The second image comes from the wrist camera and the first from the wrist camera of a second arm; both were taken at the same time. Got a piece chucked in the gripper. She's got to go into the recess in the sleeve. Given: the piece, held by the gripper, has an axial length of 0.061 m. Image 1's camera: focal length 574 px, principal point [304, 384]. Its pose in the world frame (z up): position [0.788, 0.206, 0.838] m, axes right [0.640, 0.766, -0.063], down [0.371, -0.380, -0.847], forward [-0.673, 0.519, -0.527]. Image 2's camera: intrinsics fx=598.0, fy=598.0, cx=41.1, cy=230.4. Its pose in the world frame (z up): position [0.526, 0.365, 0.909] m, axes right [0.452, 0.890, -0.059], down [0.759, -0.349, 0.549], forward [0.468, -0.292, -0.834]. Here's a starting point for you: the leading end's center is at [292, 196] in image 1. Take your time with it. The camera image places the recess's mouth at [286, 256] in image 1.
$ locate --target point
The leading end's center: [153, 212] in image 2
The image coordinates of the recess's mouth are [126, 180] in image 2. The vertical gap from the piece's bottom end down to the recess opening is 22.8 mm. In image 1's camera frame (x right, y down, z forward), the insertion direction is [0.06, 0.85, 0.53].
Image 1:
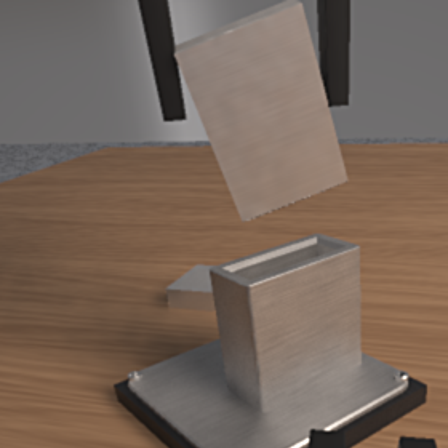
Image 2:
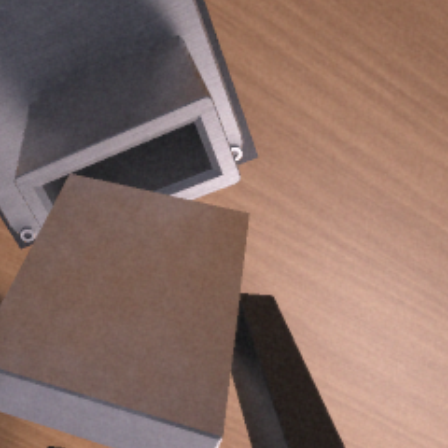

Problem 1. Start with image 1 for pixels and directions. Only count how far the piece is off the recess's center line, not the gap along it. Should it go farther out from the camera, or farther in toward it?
Farther in toward the camera, 4.4 mm.
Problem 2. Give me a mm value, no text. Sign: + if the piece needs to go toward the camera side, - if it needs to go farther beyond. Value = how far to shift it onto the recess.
4.4
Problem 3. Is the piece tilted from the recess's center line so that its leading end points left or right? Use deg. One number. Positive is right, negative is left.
+14
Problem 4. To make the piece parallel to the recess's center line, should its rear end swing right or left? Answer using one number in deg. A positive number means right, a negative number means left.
+14
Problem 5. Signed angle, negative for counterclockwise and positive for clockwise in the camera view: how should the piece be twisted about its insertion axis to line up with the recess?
-30°
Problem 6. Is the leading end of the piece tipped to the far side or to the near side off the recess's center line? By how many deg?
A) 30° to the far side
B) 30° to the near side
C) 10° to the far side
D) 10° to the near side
C
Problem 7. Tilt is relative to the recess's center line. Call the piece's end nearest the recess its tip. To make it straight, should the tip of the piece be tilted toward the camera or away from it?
The tip should be tilted 10° toward the camera.
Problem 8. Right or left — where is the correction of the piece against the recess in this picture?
Left
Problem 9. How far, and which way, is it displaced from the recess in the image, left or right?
4.3 mm right
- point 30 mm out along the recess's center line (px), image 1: [280, 181]
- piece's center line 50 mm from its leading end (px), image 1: [247, 61]
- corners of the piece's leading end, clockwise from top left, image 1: [240, 210], [339, 171], [346, 182], [244, 222]
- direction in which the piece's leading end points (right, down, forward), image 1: [0.29, 0.71, 0.64]
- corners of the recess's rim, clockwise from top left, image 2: [41, 188], [195, 124], [213, 171], [64, 229]
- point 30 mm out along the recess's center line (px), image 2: [133, 239]
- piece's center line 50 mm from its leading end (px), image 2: [103, 370]
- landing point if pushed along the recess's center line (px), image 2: [145, 169]
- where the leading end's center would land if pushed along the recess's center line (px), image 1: [296, 252]
